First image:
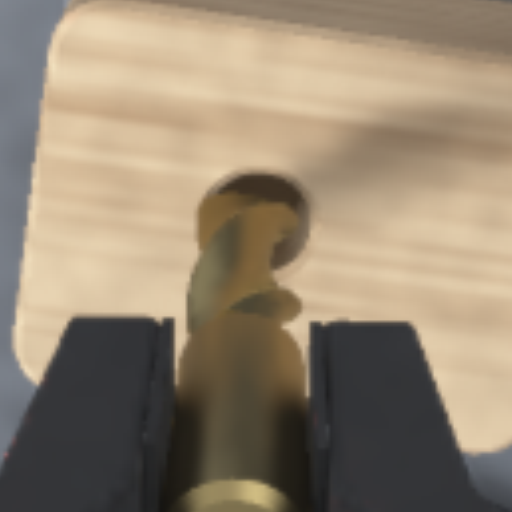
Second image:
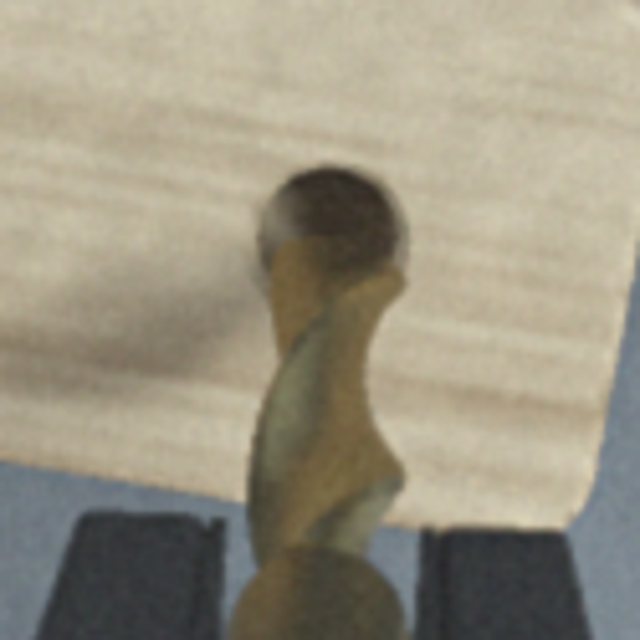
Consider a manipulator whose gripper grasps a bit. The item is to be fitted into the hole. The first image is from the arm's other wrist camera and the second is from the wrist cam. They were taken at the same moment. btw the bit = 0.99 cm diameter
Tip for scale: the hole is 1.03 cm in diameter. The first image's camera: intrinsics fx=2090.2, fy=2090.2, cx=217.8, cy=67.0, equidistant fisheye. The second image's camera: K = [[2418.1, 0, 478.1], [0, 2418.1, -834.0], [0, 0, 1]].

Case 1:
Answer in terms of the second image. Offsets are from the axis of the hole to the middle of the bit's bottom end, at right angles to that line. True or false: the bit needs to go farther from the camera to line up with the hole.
False
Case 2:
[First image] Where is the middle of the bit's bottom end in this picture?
(247, 216)
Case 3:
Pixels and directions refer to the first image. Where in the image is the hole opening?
(258, 226)
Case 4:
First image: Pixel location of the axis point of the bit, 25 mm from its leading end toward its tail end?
(244, 301)
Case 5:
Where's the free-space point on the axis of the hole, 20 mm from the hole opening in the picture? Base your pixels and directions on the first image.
(256, 292)
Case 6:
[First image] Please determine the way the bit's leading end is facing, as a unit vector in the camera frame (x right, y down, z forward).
[0.02, -0.22, 0.98]
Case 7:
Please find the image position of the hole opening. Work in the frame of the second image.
(327, 242)
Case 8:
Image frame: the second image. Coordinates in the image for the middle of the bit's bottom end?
(339, 269)
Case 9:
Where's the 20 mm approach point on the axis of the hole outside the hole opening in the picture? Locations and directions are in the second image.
(316, 387)
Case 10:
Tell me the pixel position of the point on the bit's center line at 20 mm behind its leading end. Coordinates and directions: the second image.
(331, 419)
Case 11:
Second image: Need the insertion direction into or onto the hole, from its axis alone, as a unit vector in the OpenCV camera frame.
[-0.03, -0.02, 1.00]
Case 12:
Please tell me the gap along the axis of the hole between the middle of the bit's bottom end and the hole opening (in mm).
1.3 mm
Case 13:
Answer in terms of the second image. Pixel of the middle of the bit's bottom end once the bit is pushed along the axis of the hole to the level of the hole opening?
(340, 261)
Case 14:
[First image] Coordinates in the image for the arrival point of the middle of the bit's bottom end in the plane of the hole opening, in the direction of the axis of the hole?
(247, 213)
